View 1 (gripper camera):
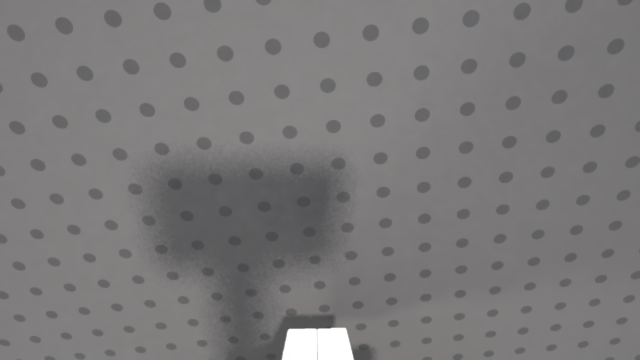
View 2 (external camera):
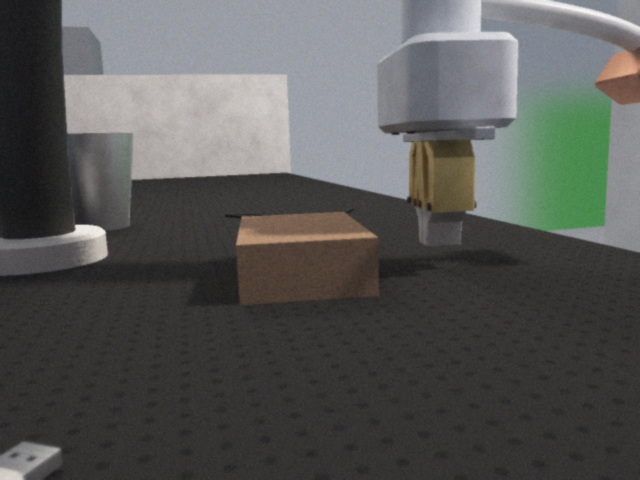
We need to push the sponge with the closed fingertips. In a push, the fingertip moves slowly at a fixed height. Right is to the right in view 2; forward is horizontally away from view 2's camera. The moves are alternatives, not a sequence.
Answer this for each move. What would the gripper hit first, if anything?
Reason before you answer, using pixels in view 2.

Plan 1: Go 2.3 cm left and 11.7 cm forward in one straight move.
Path of the gripper's tip: (439, 242) to (381, 218)
Height above the table: 1.5 cm to 1.5 cm
Nothing is in the way.
Answer: Nothing

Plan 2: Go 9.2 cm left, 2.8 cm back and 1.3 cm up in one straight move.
Path of the gripper's tip: (439, 242) to (284, 235)
Height above the table: 1.5 cm to 2.8 cm
After 4.2 cm, a finger hits the sponge at (359, 240).
Answer: The sponge

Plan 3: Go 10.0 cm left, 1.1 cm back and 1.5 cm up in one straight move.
Path of the gripper's tip: (439, 242) to (273, 227)
Height above the table: 1.5 cm to 3.0 cm
After 4.0 cm, a finger hits the sponge at (358, 237).
Answer: The sponge
